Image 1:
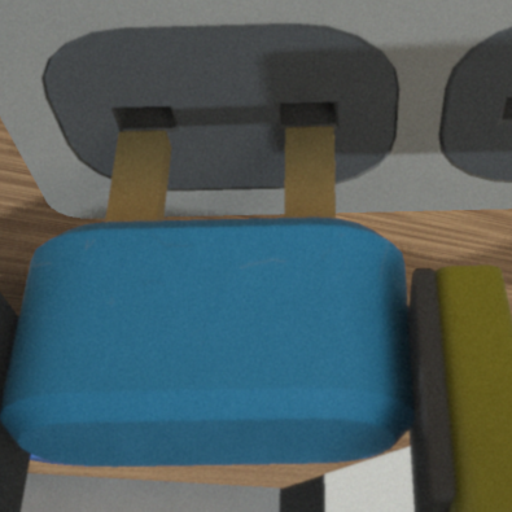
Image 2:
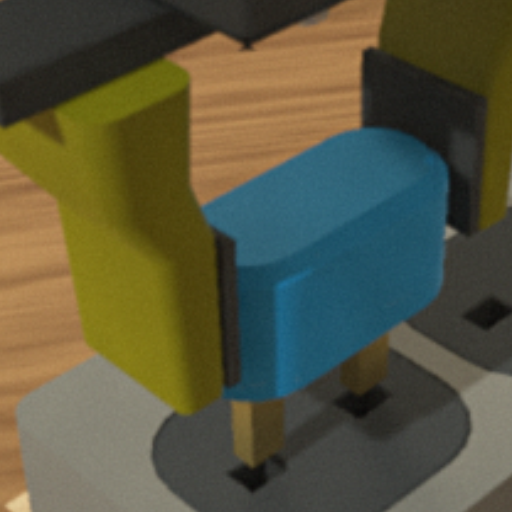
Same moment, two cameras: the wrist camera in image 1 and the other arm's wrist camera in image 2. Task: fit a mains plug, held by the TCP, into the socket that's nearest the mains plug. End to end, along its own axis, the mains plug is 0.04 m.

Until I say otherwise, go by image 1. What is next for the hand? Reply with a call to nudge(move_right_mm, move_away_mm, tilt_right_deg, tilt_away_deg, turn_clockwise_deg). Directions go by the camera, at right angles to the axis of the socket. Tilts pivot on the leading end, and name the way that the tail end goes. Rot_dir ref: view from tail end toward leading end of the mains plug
nudge(-0.3, 0.3, 0, 0, 0)
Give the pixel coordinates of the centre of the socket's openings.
[226, 117]
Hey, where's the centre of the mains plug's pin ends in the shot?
[228, 135]
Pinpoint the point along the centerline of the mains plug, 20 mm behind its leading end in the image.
[219, 271]
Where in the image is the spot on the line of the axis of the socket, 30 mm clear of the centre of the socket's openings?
[212, 327]
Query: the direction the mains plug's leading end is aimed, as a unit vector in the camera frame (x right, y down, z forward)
[-0.01, -0.81, 0.59]
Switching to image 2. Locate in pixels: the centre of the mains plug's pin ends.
[313, 416]
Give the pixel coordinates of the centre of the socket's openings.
[312, 433]
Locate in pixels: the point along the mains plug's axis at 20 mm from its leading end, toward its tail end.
[312, 311]
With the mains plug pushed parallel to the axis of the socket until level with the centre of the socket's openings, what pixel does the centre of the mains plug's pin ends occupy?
[313, 431]
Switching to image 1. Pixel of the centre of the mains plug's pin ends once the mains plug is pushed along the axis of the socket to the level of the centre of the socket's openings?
[229, 116]
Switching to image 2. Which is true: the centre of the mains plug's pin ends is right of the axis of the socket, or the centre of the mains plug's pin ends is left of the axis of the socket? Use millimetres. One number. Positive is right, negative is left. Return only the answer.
0.1
